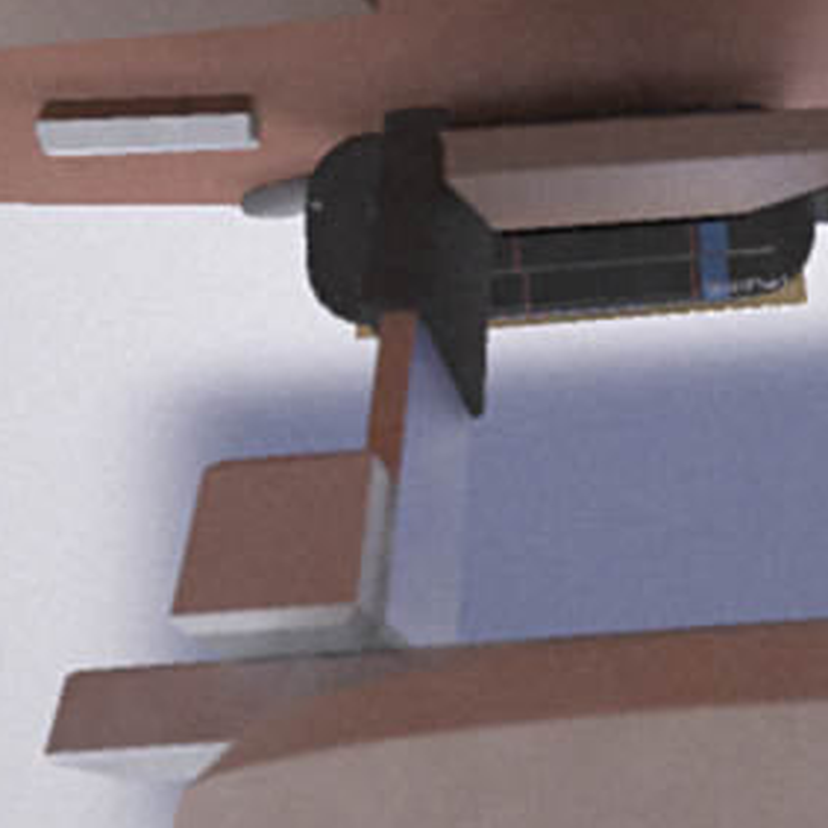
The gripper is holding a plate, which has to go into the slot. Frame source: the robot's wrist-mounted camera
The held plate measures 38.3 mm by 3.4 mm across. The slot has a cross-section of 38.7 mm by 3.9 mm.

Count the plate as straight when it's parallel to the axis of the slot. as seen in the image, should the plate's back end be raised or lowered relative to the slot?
it should be raised.
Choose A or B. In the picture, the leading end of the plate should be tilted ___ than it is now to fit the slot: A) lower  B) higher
A
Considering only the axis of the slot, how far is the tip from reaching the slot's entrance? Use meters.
Can't tell exactly from nearly end-on: roughly 0.0000 to 0.0140 m. A side view would help.
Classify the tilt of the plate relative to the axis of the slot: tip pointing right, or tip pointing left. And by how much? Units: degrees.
7° left
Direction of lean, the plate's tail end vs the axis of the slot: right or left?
Right
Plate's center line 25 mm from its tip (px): (636, 195)
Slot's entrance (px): (622, 215)
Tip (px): (621, 209)
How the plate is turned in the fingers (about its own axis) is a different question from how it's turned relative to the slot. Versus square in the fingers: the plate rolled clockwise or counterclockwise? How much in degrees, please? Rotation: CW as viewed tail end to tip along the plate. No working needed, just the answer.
0°
